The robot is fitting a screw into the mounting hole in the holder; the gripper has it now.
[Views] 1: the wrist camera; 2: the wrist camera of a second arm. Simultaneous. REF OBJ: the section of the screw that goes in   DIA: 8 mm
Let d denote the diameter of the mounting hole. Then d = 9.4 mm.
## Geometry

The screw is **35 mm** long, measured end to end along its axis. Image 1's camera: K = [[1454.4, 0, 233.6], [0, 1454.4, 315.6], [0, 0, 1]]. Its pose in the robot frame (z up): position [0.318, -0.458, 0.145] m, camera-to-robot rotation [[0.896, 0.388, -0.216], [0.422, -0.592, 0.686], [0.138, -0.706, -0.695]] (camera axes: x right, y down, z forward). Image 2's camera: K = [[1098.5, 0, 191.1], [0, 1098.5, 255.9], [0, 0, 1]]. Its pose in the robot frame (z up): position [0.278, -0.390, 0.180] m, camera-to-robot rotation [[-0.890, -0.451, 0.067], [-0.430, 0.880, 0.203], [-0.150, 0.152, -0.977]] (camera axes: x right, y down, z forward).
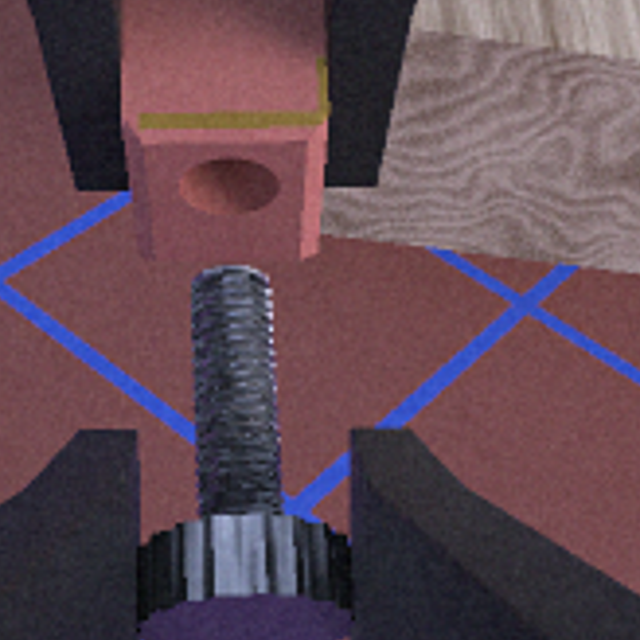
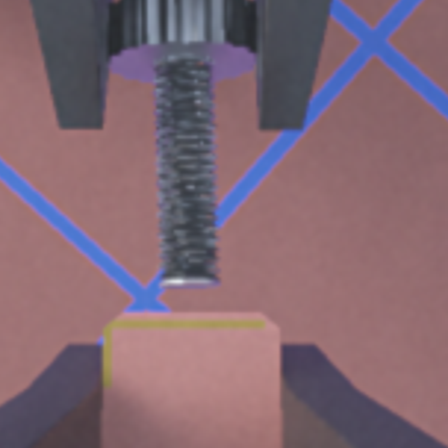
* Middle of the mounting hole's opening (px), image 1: (229, 187)
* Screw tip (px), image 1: (229, 283)
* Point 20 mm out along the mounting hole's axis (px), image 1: (231, 380)
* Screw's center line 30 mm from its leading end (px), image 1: (244, 577)
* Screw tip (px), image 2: (190, 286)
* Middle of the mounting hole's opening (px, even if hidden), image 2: (189, 317)
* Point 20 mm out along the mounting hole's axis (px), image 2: (189, 144)
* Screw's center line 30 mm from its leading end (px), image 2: (182, 48)
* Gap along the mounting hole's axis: 4.7 mm
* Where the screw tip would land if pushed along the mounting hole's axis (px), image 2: (190, 324)
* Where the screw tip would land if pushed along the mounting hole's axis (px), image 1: (229, 242)
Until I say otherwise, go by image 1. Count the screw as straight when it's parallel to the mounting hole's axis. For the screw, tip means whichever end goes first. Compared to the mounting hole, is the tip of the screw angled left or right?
Left.
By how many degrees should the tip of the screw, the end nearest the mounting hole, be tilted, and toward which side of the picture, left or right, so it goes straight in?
2° to the right
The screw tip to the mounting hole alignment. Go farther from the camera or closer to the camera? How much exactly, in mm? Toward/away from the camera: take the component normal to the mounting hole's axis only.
Closer, 9.9 mm
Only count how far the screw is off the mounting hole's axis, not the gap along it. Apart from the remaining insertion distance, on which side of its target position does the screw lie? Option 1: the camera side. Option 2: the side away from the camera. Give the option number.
2
